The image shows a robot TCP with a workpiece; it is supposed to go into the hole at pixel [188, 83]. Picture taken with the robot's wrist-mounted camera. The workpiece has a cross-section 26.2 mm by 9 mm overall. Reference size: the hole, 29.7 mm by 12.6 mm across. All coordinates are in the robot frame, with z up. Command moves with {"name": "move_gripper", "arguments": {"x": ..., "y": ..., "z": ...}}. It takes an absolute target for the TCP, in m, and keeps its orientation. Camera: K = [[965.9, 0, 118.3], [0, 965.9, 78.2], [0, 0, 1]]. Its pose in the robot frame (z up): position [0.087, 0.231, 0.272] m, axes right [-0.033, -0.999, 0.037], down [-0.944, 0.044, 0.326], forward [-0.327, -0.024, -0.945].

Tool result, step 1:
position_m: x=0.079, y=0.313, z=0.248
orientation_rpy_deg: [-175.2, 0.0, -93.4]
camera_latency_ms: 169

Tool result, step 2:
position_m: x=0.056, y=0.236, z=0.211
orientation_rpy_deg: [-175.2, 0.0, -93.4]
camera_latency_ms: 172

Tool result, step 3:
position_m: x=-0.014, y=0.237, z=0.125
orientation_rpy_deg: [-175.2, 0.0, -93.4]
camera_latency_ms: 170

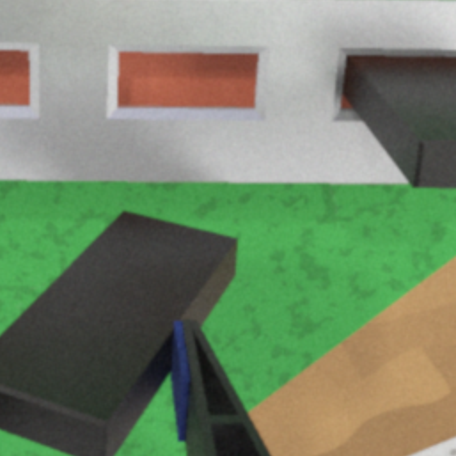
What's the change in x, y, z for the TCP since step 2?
x=-0.070, y=0.001, z=-0.086

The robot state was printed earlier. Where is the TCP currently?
x=-0.014, y=0.237, z=0.125
